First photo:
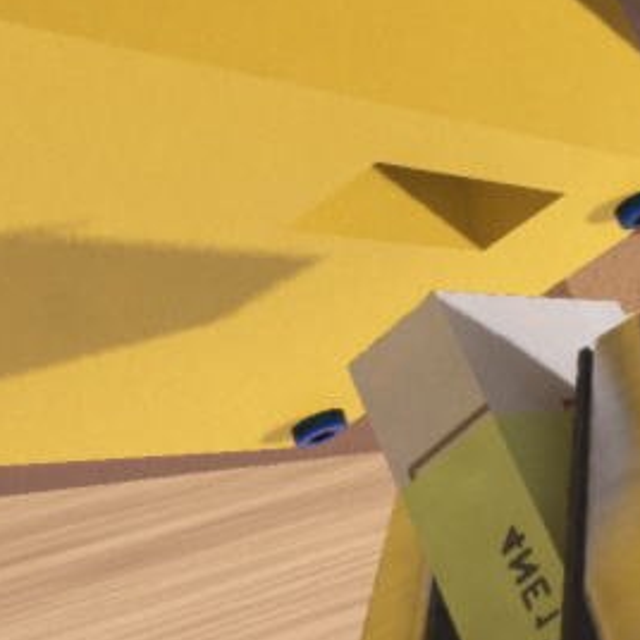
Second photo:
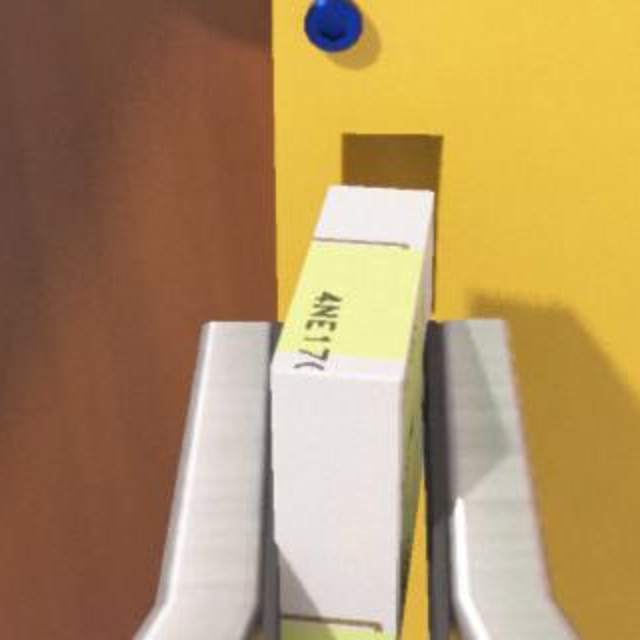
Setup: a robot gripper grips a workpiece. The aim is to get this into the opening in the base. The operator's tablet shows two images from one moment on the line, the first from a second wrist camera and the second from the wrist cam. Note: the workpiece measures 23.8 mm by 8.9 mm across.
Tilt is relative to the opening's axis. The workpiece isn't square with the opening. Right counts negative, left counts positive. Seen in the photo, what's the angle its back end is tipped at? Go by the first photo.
-5°
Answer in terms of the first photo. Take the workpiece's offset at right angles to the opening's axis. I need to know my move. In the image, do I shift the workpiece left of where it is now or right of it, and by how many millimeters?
Left of it, 0.9 mm
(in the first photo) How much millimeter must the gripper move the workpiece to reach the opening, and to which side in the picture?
0.9 mm to the left
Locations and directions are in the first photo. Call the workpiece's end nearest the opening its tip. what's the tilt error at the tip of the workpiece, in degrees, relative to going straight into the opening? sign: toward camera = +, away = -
-3°
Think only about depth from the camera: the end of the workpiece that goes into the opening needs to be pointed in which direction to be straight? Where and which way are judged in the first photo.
Toward the camera
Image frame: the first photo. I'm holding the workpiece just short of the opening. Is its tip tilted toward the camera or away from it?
Away from the camera.
